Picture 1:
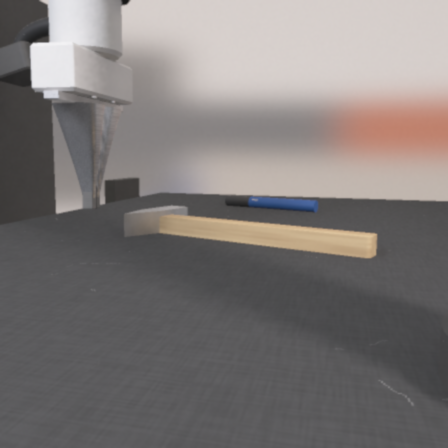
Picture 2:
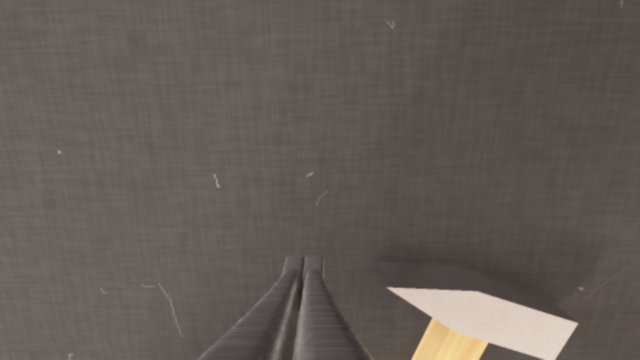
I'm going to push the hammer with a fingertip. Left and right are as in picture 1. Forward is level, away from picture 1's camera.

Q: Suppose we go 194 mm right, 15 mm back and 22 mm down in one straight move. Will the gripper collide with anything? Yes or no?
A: Yes
